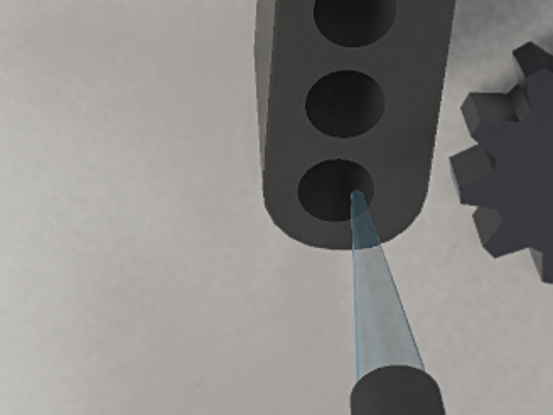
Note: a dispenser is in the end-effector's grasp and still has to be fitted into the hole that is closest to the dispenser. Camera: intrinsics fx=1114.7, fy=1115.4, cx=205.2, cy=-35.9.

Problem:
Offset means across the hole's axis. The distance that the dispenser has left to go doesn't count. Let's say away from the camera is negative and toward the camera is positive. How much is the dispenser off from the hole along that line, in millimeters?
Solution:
+3.7 mm
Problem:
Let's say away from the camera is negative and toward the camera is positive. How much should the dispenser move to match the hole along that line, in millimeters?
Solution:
-3.7 mm
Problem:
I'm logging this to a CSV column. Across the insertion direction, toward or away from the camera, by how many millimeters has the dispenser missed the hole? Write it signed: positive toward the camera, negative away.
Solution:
3.7
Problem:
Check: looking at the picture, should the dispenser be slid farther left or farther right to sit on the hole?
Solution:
Farther left
